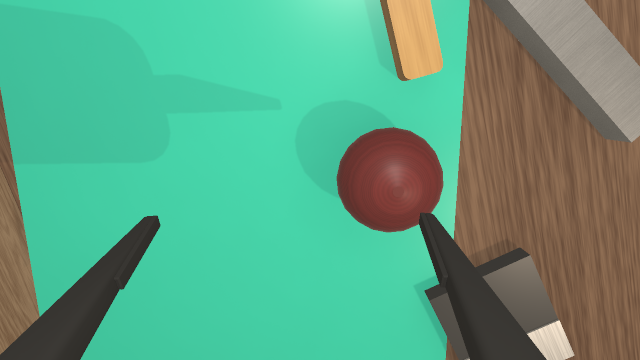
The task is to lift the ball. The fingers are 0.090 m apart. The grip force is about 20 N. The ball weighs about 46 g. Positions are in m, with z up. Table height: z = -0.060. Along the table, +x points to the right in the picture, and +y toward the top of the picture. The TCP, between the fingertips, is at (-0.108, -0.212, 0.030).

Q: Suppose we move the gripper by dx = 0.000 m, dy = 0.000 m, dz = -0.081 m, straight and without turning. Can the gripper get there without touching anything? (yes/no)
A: no
